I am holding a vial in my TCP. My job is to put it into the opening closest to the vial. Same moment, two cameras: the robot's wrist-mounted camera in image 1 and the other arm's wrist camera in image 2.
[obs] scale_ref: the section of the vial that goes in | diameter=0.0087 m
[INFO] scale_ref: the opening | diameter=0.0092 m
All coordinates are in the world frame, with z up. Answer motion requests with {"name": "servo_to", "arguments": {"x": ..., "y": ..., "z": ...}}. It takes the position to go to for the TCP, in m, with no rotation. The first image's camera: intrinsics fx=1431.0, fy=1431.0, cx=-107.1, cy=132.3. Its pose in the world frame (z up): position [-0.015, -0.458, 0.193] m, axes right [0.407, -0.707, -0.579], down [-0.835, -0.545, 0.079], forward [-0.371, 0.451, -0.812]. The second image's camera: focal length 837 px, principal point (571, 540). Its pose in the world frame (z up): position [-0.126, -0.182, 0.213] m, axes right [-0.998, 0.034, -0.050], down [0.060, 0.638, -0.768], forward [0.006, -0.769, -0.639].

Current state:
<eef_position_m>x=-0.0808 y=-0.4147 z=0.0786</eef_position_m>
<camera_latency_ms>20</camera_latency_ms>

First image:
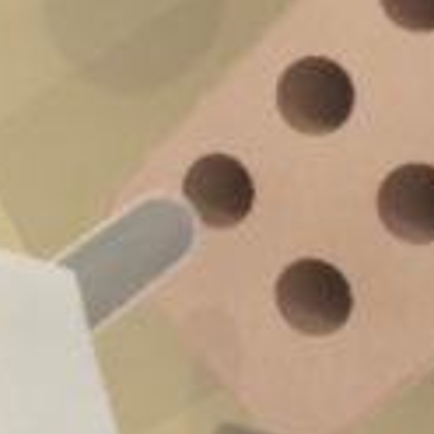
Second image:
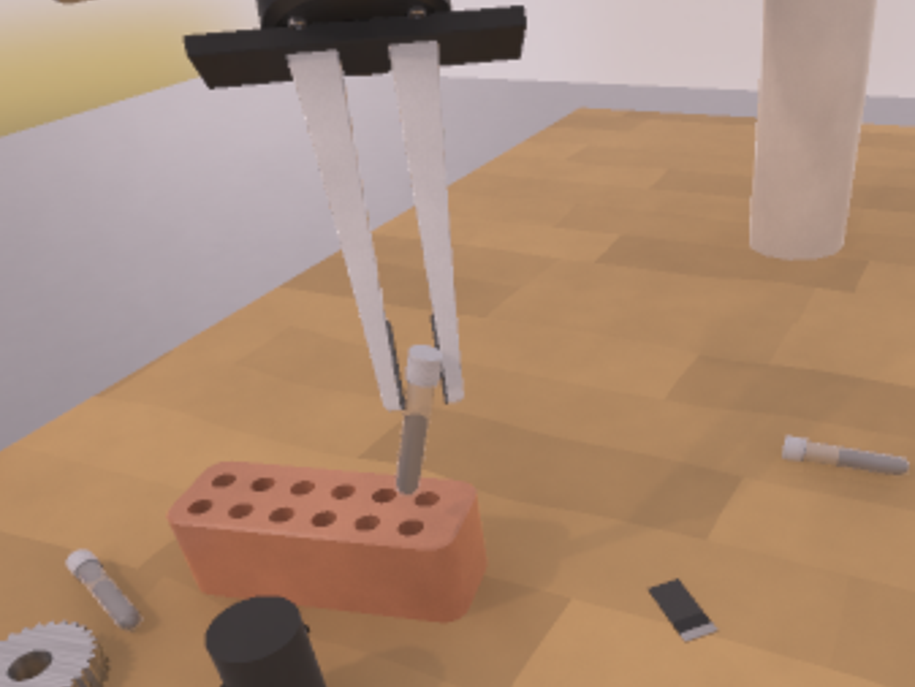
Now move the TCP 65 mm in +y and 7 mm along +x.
{"name": "servo_to", "arguments": {"x": -0.0738, "y": -0.3497, "z": 0.0786}}
